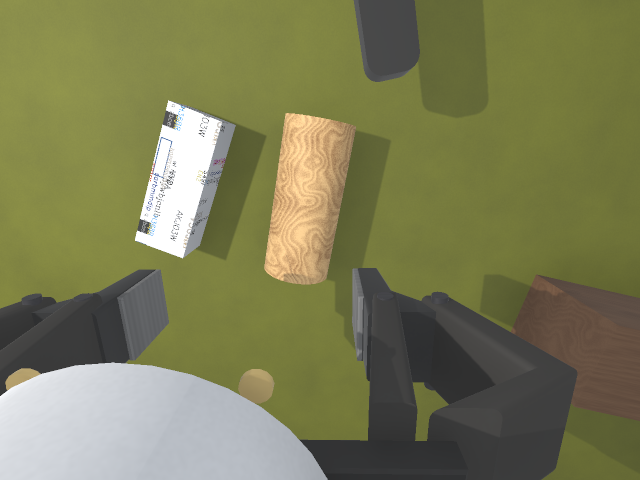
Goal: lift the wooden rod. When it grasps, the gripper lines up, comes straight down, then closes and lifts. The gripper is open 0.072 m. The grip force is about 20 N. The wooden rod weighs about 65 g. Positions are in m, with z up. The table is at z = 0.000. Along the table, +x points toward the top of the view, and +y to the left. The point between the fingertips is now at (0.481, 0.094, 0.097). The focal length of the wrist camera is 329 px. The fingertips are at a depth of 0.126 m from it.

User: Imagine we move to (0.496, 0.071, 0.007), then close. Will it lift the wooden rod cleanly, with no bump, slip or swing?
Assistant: Yes.

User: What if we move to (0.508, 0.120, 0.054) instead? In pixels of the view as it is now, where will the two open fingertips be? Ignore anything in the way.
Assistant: (147, 207) and (293, 205)

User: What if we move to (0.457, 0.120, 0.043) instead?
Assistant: (170, 292) and (297, 292)

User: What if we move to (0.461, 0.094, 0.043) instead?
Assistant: (216, 286) and (344, 285)

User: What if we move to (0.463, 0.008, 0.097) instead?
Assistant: (384, 340) and (570, 340)

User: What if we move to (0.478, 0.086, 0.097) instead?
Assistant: (184, 304) and (370, 303)

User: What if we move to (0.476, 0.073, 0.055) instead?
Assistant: (246, 269) and (387, 268)

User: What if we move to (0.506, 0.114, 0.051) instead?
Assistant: (163, 209) and (306, 207)
